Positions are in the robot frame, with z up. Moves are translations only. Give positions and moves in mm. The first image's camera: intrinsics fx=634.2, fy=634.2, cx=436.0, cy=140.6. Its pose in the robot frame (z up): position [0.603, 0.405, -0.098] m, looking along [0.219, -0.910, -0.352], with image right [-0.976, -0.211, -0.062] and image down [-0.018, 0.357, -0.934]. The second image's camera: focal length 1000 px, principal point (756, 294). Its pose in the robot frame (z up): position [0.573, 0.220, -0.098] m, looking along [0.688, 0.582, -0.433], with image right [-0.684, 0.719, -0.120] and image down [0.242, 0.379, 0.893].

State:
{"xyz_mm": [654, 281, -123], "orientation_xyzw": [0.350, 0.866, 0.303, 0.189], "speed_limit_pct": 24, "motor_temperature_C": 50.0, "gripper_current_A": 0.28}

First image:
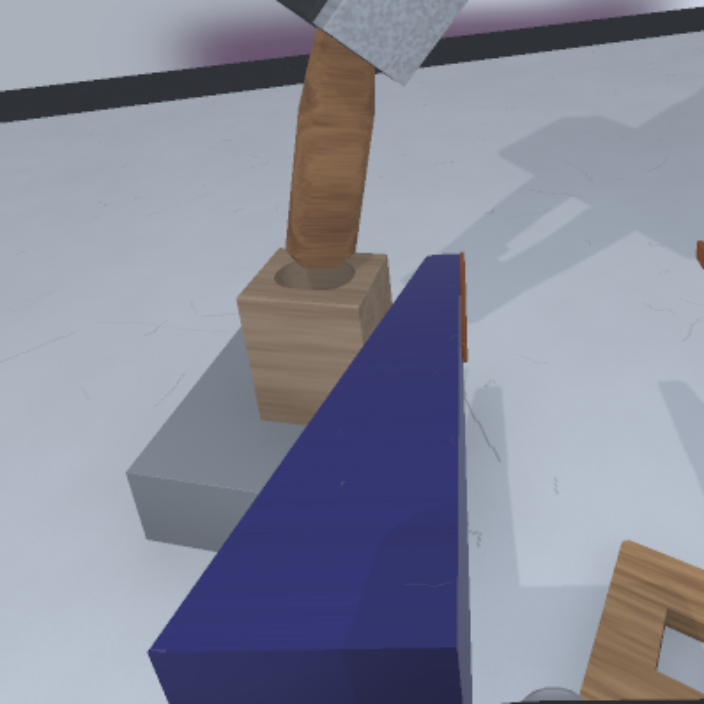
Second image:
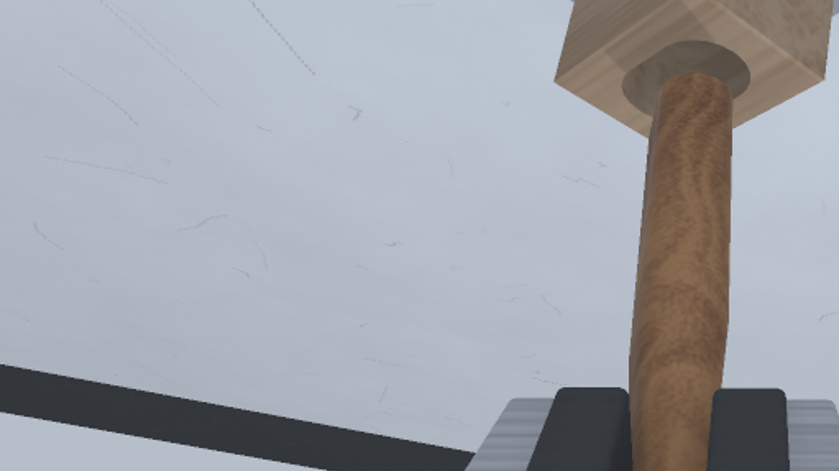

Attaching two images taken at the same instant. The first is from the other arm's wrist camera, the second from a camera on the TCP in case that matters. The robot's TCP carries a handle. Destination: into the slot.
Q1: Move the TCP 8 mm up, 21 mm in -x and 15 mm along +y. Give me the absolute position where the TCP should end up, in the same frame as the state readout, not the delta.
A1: [633, 296, -115]
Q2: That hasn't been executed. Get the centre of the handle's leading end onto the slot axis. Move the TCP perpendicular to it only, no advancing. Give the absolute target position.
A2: [656, 281, -123]
